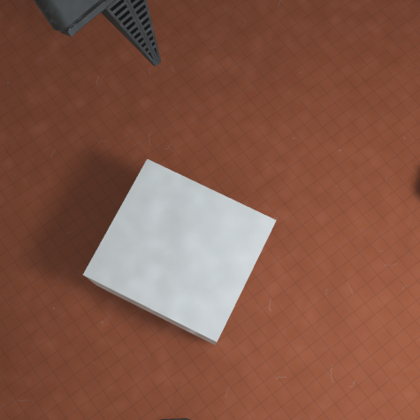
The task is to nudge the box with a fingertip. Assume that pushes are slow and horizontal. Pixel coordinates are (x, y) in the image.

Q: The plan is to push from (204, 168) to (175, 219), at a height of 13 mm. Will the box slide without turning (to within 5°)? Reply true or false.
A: false

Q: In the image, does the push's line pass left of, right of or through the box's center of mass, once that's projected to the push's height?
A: Left of it

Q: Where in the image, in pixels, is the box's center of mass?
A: (182, 254)
